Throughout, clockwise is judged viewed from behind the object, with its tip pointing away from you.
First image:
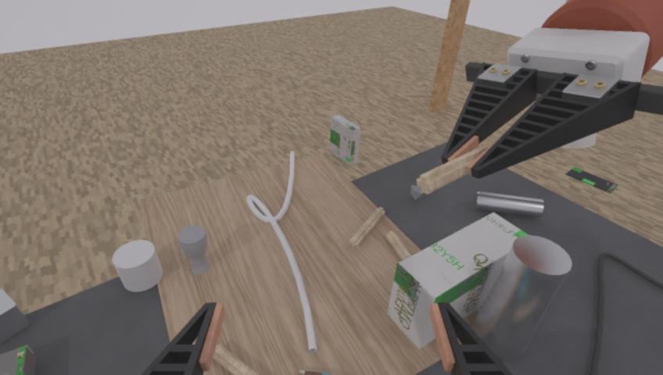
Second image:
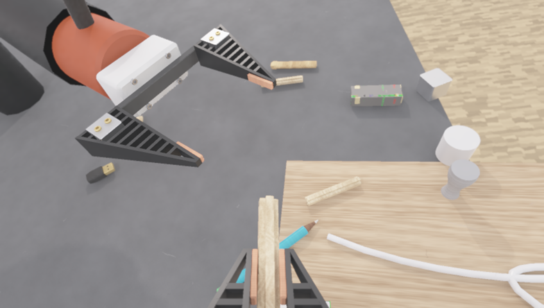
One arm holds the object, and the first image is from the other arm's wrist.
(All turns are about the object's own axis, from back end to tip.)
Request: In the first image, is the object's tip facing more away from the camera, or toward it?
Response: toward

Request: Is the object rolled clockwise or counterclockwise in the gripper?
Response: clockwise
